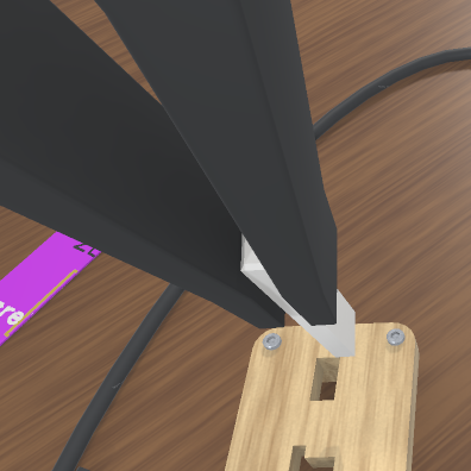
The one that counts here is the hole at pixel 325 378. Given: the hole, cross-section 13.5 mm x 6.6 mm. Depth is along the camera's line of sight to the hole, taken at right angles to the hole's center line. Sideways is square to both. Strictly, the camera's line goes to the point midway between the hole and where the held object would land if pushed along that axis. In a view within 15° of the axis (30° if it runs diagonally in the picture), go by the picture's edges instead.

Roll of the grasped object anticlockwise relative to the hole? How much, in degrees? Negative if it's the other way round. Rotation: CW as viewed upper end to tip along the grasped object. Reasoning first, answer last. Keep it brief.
Across its tip, its midline runs from [339, 335] to [352, 334]
Matched to the hole, that would run from [339, 335] to [352, 335]
So it's rolled about 2° anticlockwise
So: 2
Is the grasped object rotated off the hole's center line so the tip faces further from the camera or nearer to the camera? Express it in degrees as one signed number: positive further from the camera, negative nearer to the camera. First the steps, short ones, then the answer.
Tip at [346, 335]
10 mm back along its center line: [335, 323]
If it were straight, that would be at [335, 312]
The difference has a component of 8.8 px nearer to the camera
At about 3.26 px/mm, that's 8.8 / 3.26 = 2.7 mm
Its upper end leans asin(2.7 / 10) = 16° that way, so its tip points further from the camera
So: 16
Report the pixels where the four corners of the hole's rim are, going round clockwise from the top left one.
[316, 357], [340, 357], [334, 400], [309, 400]
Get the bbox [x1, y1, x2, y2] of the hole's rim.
[309, 357, 340, 400]
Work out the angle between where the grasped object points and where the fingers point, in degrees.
0°
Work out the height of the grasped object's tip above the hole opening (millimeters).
13.6 mm
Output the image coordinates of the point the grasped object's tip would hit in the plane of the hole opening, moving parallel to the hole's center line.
[359, 362]
